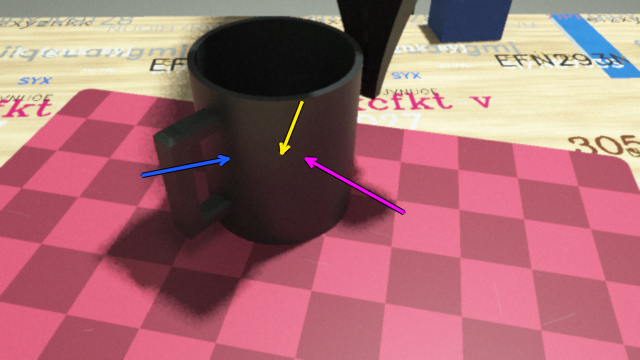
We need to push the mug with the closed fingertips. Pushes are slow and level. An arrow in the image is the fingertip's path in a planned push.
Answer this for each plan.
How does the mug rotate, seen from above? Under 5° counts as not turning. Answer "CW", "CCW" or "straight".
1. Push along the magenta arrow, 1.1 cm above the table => CCW
